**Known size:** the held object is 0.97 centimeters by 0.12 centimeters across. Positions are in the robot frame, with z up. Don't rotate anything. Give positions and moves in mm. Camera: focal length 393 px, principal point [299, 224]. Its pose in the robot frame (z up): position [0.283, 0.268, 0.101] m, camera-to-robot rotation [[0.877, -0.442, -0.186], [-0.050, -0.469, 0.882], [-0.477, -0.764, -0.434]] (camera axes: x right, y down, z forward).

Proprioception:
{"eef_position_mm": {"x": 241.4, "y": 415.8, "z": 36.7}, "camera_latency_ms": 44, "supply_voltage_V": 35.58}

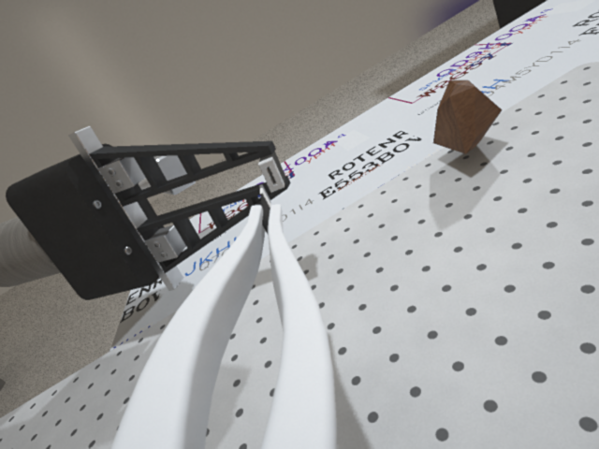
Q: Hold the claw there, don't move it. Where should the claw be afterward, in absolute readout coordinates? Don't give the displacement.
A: {"x": 241.4, "y": 415.8, "z": 36.7}
